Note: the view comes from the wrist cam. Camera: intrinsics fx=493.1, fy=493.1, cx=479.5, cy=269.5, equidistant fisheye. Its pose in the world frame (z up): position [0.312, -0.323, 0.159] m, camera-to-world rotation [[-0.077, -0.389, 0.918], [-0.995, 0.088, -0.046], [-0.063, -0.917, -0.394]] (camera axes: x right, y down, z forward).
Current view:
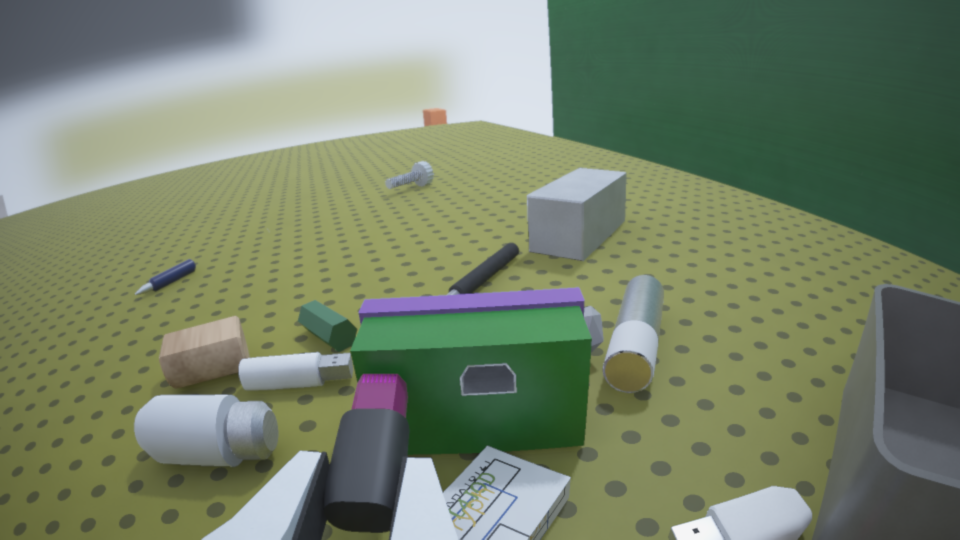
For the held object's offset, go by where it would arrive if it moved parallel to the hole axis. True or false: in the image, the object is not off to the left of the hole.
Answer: False

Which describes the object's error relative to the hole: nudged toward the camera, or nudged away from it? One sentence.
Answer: It's nudged away from the camera.

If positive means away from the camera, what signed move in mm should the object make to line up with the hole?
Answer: -5 mm

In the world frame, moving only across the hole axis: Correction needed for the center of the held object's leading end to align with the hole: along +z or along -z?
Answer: -z

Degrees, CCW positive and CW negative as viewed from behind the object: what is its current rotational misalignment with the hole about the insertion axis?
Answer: -4°

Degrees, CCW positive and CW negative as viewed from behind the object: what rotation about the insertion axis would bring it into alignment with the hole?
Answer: 4°

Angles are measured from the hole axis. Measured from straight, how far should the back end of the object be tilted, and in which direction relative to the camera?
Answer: 3°, toward the camera

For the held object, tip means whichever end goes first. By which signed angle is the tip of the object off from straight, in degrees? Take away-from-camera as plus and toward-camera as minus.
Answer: -3°

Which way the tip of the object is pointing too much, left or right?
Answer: It points too much to the left.

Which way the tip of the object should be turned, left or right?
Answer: It should be turned to the right.

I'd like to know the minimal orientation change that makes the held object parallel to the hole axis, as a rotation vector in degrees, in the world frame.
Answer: [0, 4, -2]

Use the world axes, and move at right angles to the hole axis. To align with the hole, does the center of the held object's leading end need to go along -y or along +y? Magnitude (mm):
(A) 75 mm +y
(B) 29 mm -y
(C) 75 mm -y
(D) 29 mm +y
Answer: B

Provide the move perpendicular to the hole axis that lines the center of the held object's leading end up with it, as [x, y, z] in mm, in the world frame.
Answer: [-2.2, -29.0, -1.2]

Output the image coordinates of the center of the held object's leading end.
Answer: (382, 385)

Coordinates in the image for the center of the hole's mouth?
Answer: (488, 379)

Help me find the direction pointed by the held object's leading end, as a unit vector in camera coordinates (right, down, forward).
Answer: [-0.05, -0.45, 0.89]

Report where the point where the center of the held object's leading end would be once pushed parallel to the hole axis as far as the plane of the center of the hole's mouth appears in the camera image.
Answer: (383, 380)

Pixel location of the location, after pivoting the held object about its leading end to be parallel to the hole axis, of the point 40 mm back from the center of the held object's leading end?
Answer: (352, 494)
